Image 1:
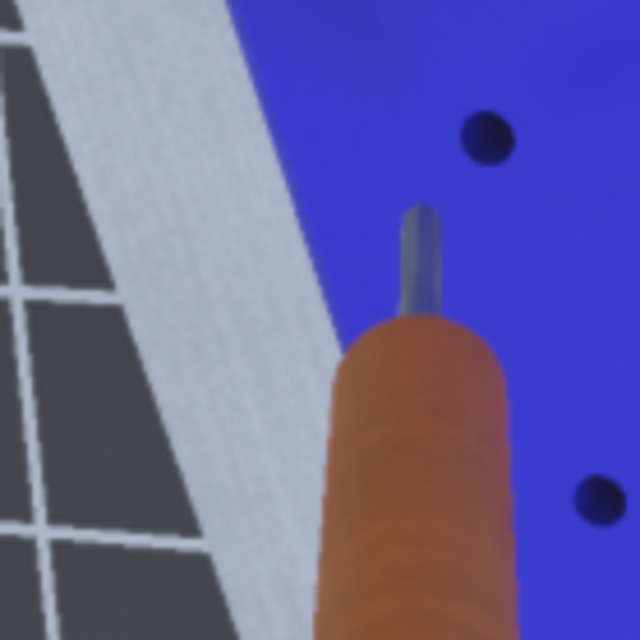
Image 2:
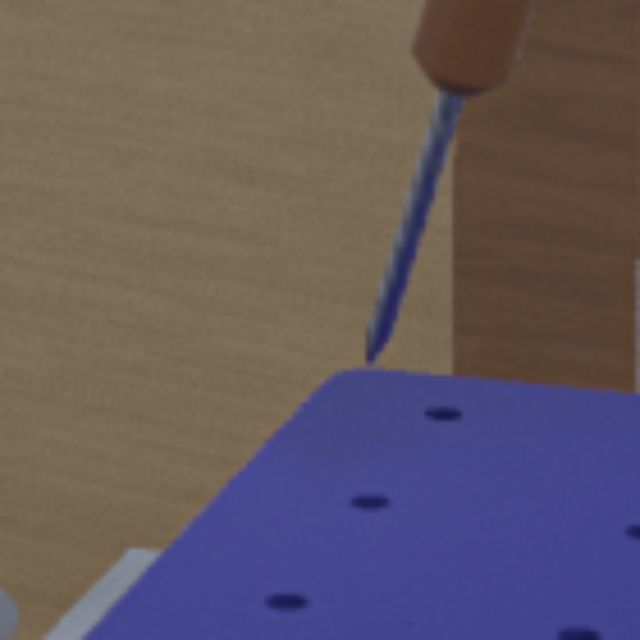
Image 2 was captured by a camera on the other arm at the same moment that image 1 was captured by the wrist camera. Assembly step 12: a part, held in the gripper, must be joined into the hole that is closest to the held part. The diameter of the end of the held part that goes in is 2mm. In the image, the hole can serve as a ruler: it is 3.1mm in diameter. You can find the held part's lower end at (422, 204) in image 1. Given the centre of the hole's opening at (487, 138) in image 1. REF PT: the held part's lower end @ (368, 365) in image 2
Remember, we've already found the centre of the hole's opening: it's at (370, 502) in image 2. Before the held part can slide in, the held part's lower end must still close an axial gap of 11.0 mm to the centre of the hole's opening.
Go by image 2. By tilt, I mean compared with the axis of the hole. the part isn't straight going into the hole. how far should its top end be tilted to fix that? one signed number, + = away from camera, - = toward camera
+10.7°
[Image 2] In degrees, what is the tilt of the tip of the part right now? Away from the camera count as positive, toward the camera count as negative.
+10.7°
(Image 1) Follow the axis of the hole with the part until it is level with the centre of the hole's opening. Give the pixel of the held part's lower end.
(487, 141)
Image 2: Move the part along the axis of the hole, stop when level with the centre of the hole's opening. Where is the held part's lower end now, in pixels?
(368, 502)
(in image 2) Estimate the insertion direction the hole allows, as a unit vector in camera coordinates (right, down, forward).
[0.02, 0.98, 0.22]
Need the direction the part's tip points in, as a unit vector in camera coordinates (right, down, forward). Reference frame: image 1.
[0.02, -0.42, 0.91]
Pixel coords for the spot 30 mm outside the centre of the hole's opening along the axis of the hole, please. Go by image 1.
(288, 327)
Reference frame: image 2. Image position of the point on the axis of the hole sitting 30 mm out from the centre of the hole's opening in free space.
(369, 121)
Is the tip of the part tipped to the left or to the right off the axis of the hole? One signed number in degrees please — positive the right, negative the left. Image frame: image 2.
-15.0
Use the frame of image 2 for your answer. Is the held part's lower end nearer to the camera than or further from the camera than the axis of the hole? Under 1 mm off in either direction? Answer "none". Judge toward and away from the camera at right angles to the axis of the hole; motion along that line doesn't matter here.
none
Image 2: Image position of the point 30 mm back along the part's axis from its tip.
(475, 15)
